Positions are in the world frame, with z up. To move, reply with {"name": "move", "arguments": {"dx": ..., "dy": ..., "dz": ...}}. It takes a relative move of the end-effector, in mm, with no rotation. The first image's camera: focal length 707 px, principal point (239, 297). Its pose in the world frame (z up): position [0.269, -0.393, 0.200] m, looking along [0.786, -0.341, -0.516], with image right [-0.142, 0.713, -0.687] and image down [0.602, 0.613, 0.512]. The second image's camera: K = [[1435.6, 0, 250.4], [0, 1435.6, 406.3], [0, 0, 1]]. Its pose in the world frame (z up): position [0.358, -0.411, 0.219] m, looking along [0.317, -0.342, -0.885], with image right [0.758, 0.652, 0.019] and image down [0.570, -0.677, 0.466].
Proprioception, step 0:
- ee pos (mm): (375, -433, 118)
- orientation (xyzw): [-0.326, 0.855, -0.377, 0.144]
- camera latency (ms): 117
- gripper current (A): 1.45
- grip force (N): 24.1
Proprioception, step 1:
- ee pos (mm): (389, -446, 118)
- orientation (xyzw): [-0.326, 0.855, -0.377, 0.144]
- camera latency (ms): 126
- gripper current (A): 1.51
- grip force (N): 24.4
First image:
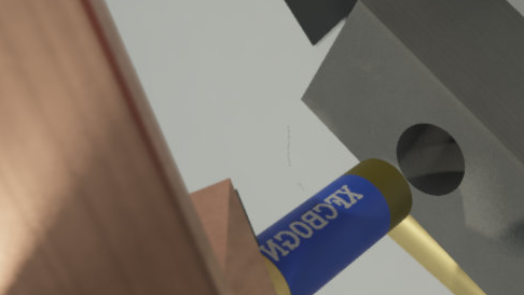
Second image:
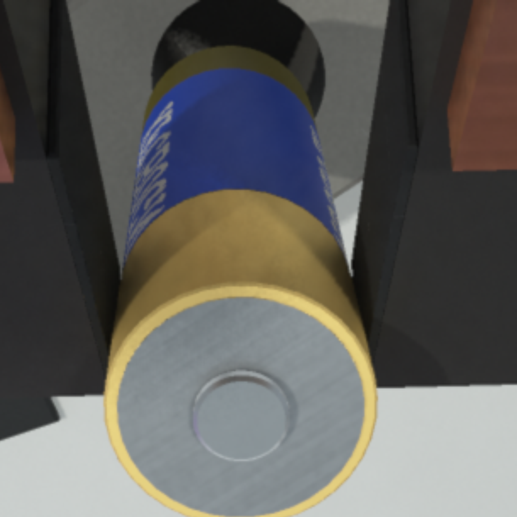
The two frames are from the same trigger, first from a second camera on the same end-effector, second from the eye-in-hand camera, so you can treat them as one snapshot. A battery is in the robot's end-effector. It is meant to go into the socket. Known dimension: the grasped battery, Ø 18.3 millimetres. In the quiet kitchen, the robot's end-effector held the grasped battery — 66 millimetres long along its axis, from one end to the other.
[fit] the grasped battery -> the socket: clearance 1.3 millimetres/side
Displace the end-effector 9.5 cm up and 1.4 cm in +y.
{"name": "move", "arguments": {"dx": 0, "dy": 14, "dz": 95}}
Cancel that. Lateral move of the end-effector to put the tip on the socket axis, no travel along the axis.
{"name": "move", "arguments": {"dx": 1, "dy": 1, "dz": 0}}
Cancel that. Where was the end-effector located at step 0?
(375, -433, 118)
